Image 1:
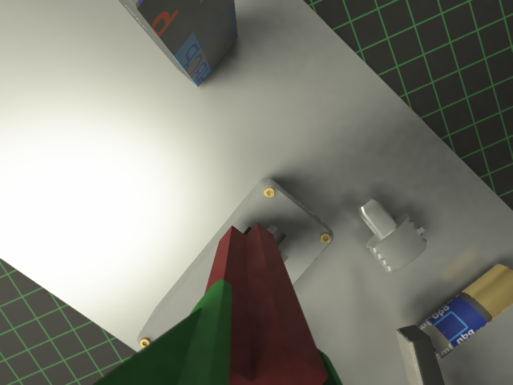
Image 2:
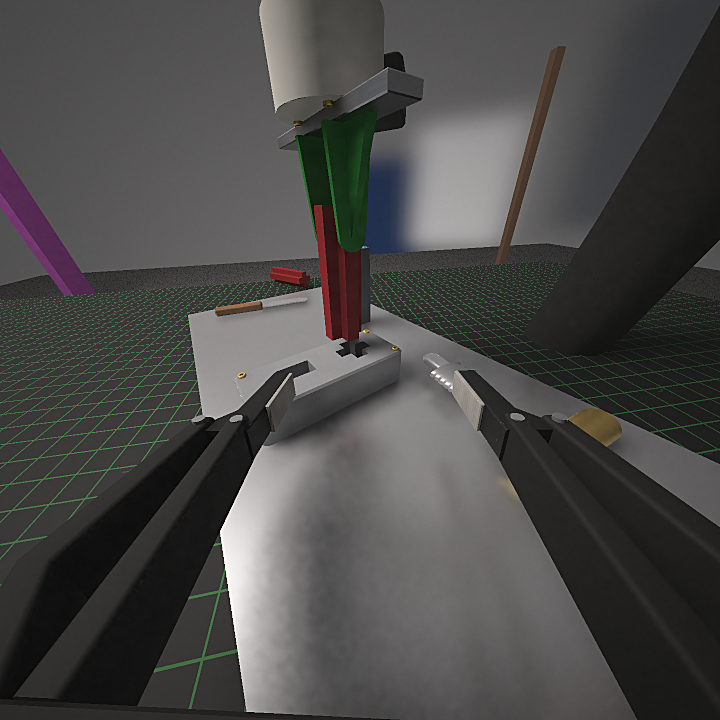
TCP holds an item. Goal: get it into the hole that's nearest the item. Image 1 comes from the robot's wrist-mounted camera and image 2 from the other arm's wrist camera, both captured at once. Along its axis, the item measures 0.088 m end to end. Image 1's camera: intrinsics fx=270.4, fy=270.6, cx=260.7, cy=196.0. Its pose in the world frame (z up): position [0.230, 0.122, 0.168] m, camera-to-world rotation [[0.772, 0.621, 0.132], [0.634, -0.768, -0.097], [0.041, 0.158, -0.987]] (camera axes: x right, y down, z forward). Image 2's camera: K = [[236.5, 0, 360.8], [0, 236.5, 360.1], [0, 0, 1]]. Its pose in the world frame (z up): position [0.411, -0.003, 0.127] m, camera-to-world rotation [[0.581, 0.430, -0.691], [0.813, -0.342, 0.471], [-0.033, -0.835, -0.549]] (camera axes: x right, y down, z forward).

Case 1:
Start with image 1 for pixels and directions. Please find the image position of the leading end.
(247, 249)
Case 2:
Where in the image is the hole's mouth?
(263, 249)
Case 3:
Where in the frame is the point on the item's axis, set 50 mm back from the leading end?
(250, 303)
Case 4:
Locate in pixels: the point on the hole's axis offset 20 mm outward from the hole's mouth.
(265, 264)
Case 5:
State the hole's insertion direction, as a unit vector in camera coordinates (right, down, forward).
[-0.04, -0.16, 0.99]
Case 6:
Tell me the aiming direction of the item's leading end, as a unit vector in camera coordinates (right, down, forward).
[-0.07, -0.15, 0.99]
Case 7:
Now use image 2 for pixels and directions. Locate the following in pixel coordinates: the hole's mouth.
(353, 348)
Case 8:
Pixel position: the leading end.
(344, 333)
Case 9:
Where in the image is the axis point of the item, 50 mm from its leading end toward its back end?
(341, 269)
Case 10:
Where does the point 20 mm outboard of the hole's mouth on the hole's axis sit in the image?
(351, 326)
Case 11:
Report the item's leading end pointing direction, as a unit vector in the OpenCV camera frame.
[0.00, 0.84, 0.55]
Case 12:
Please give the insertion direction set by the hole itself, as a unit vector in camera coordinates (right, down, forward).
[0.03, 0.84, 0.55]
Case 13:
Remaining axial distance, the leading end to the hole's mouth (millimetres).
11.0 mm
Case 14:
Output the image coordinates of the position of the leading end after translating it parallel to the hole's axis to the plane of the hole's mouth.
(345, 345)
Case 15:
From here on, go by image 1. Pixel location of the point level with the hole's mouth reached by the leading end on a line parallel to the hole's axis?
(247, 242)
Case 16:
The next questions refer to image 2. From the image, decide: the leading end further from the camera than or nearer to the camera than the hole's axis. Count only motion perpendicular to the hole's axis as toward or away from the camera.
further
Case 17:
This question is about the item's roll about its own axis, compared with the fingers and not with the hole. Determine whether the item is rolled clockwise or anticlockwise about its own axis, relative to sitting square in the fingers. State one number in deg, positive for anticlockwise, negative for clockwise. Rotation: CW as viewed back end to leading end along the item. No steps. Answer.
0
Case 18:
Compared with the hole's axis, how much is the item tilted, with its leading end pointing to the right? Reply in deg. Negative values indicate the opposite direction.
-2
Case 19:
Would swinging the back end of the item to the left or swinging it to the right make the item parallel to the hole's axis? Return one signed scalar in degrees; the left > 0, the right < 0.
2
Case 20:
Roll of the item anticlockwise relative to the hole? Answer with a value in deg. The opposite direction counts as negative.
0
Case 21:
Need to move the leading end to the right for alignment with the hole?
yes
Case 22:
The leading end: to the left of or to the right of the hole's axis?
left
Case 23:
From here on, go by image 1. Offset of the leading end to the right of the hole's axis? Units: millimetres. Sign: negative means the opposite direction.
-8.0
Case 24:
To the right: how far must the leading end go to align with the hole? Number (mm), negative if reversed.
8.0
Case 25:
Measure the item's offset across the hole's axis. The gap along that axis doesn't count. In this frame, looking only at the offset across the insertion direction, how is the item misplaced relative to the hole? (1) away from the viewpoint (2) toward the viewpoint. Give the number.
2
